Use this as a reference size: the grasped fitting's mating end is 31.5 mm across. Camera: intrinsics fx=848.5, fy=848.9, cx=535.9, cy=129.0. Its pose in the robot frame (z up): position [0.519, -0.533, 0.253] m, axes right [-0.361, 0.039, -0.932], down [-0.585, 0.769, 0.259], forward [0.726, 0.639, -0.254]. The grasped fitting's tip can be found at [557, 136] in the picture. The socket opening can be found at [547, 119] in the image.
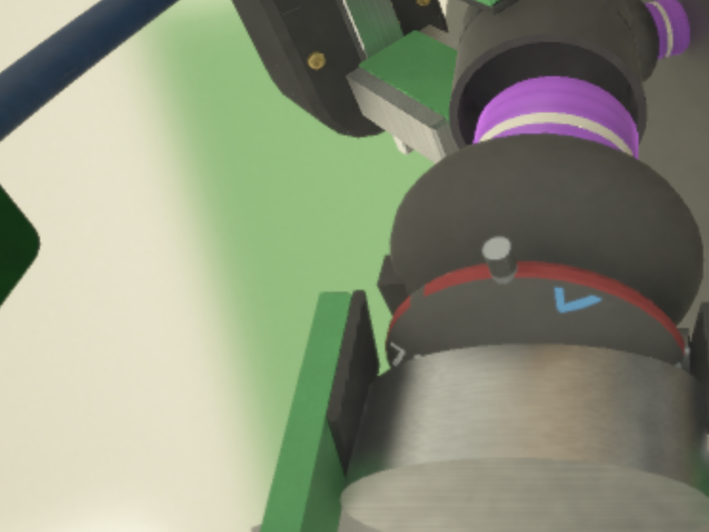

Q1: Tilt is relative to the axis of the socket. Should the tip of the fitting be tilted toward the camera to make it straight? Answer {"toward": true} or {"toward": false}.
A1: {"toward": false}
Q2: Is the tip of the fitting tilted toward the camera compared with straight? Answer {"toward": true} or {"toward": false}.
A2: {"toward": true}
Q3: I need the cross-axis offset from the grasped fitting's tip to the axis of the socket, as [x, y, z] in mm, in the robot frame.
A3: [0.7, -1.0, 1.7]
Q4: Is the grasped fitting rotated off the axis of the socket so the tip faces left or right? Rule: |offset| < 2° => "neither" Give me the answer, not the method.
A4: right
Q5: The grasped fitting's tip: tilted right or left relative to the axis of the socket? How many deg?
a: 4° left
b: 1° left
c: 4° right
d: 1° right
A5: c
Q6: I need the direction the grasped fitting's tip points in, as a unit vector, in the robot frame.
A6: [0.90, -0.04, -0.44]
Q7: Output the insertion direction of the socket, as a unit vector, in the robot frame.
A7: [0.93, 0.04, -0.37]
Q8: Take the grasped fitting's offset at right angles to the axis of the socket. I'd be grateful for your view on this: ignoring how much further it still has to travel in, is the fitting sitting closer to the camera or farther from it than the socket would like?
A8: farther
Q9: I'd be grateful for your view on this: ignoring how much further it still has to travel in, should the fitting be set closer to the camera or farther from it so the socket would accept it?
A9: closer
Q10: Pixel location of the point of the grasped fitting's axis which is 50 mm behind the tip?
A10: [535, 359]
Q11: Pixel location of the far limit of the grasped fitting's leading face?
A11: [558, 189]
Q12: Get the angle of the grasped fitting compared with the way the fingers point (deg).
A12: 4°
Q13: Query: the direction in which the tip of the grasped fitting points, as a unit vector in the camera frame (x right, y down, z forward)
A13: [0.08, -0.67, 0.74]
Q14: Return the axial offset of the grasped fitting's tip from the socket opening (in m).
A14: 0.0044 m
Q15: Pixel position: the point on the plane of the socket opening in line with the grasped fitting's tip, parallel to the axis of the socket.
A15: [557, 122]
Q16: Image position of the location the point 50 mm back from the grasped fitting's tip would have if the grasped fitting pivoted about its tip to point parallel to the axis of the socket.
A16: [561, 342]
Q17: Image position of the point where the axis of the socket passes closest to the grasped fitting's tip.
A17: [547, 132]
